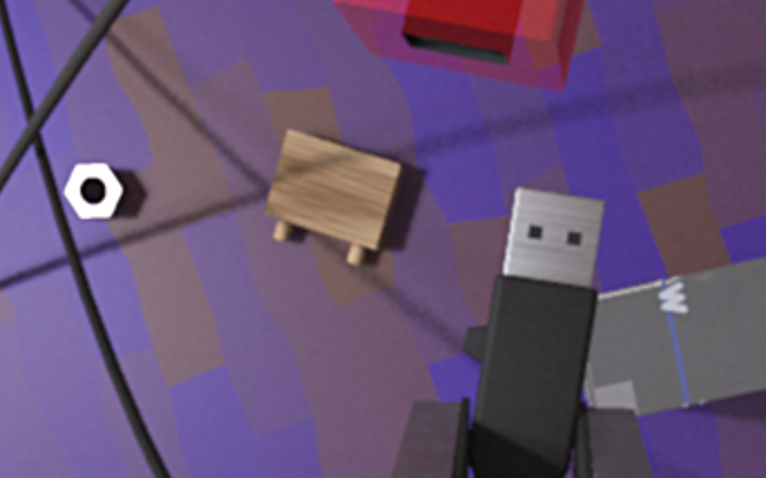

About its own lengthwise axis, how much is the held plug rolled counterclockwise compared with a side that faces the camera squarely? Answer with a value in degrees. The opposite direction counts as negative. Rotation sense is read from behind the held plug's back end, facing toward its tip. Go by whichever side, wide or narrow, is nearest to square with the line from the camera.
-1

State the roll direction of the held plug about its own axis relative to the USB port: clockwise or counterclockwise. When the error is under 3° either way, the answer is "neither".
clockwise

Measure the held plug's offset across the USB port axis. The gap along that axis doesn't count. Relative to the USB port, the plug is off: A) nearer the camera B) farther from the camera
B

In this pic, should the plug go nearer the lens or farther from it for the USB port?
Nearer

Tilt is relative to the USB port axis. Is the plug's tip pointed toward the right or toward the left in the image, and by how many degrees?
Toward the left, 4°

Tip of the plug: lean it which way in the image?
Right
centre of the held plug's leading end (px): (560, 195)
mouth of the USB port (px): (455, 49)
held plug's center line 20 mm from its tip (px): (537, 340)
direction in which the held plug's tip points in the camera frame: [0.16, -0.99, -0.05]
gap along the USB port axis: 11 mm
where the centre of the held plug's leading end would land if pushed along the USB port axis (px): (580, 113)
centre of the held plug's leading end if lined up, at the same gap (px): (434, 144)
